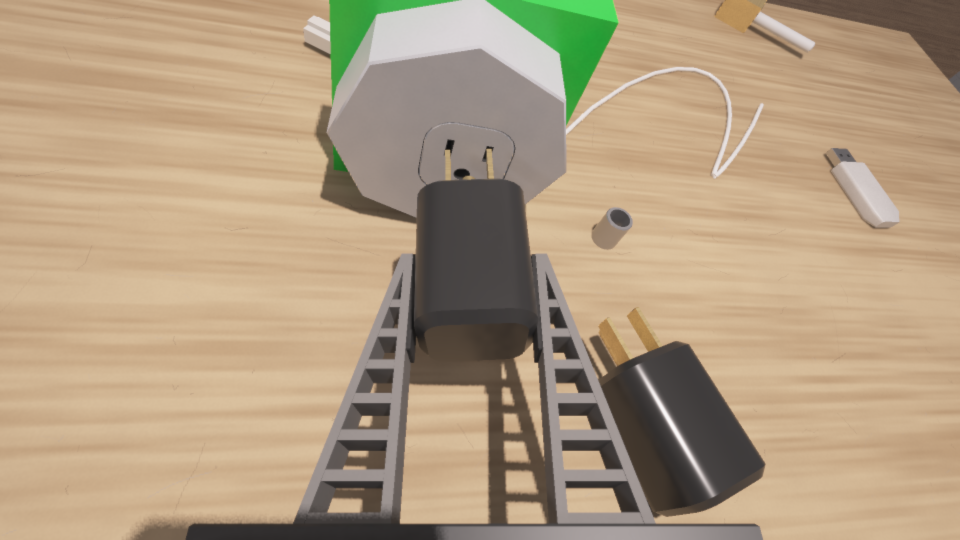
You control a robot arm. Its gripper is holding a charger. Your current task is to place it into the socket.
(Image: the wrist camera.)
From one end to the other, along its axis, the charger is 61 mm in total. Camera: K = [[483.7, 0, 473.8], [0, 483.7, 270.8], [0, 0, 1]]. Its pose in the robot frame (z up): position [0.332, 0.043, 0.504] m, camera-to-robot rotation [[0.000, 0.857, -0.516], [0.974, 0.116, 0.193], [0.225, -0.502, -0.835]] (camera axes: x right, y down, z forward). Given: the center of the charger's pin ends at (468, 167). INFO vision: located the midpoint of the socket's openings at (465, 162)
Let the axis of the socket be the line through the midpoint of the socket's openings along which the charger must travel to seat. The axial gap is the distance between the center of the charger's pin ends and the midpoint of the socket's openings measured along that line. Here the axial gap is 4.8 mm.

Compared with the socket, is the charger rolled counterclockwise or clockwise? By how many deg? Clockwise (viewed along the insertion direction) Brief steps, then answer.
Across its tip, its midline runs from (446, 168) to (490, 166)
Matched to the socket, that would run from (446, 164) to (489, 170)
So it's rolled about 13° counterclockwise
So: 13 degrees counterclockwise

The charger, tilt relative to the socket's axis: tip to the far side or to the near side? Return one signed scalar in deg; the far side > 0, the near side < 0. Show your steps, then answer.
Tip at (468, 167)
50 mm back along its center line: (474, 307)
If it were straight, that would be at (467, 306)
The difference has a component of 0.6 px to the far side
At about 1.69 px/mm, that's 0.6 / 1.69 = 0.4 mm
Its rear end leans asin(0.4 / 50) = 0° that way
So: 0

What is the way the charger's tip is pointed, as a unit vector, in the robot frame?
[-1.00, -0.04, 0.00]

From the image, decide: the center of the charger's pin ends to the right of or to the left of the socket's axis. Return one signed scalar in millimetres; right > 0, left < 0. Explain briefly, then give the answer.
Tip at (468, 167), socket at (465, 162)
Gap along the axis ≈ 4.8 mm
Pushed straight in, it lands at (468, 156)
Its miss has a component of 3.3 px right
Scale that way ≈ 3.04 px/mm
Offset = 3.3 / 3.04 = 1.1 mm
So: 1.1

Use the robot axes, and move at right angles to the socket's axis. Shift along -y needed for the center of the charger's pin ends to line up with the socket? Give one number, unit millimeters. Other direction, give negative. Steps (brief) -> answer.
Move right ≈ -1.1 mm, along [0.00, 0.98, 0.20]
Move to the far side ≈ 2.6 mm, along [0.00, 0.20, -0.98]
y: -1.1 × 0.98 + 2.6 × 0.2 = -0.6 mm
So: 0.6

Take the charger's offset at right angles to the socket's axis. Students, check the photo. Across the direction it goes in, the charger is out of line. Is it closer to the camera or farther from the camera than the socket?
Closer

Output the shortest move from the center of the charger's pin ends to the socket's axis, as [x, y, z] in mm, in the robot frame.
[0.0, -0.5, -2.8]

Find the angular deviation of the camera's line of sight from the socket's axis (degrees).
46

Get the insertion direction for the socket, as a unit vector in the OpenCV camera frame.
[0.00, -0.86, 0.52]

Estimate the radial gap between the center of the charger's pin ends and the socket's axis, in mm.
2.9
